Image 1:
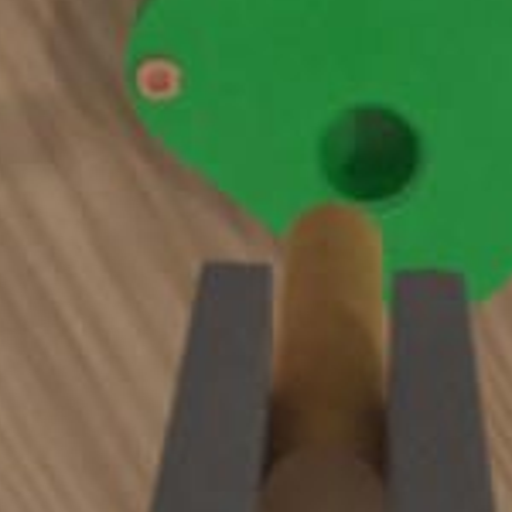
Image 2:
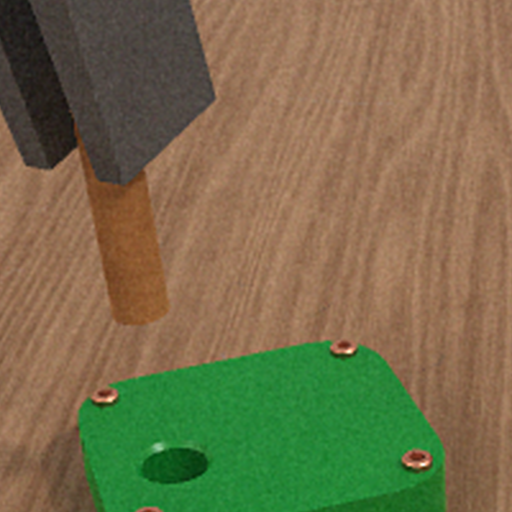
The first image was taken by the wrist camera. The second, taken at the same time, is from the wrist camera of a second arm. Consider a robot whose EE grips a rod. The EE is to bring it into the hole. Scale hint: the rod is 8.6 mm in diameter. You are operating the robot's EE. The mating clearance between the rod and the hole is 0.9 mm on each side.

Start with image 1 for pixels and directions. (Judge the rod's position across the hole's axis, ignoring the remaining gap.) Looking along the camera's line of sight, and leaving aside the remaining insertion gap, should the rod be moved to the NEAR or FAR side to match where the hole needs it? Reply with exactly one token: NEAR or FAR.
FAR

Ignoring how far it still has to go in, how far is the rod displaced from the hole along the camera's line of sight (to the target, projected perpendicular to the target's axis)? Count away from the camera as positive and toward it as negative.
-1.7 mm

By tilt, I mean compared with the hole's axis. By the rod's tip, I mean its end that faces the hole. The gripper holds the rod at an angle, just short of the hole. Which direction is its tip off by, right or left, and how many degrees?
Right, 2 degrees

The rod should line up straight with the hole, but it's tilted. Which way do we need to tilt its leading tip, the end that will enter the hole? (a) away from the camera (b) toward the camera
a

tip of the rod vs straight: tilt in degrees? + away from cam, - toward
-2°

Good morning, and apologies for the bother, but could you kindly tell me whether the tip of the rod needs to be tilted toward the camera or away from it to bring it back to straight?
Away

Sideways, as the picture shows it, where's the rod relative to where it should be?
Too far left

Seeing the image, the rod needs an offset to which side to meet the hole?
The right

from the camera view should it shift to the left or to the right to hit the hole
to the right
